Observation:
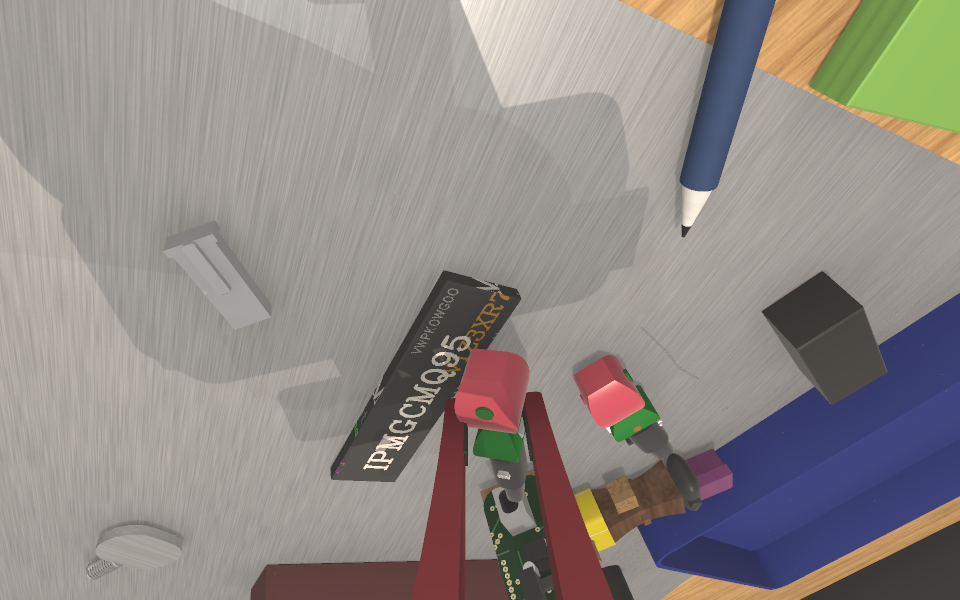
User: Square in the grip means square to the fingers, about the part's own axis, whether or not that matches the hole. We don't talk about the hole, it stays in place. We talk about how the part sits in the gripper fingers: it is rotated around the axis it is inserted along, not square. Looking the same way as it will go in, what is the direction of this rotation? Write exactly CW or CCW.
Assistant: CW

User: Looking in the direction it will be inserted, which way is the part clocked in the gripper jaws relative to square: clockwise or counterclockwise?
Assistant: Clockwise

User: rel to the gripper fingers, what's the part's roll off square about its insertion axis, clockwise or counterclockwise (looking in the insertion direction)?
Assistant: clockwise

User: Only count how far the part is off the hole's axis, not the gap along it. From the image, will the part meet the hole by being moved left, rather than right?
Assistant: Yes

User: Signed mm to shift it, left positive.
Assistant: 4.3 mm

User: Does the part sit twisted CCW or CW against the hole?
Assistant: It sits twisted 29° CW.

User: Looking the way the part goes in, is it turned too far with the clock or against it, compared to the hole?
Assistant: With it

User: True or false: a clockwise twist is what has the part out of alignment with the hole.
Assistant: True

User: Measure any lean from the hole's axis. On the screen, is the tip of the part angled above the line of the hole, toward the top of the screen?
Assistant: No

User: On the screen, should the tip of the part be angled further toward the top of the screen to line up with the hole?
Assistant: Yes

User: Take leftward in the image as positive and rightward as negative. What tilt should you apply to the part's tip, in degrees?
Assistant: -10°

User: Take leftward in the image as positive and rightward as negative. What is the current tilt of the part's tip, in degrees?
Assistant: 10°

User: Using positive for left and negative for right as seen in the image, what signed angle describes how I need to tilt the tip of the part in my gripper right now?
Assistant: -10°

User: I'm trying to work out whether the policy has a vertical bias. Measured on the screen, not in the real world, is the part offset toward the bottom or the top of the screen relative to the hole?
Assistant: Top
